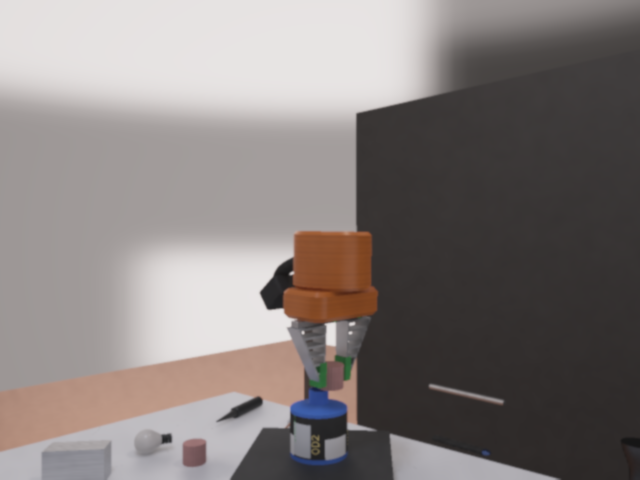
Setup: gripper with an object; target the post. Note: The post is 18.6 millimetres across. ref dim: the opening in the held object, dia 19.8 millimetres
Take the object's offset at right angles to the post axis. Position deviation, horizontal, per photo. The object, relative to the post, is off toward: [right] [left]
Right
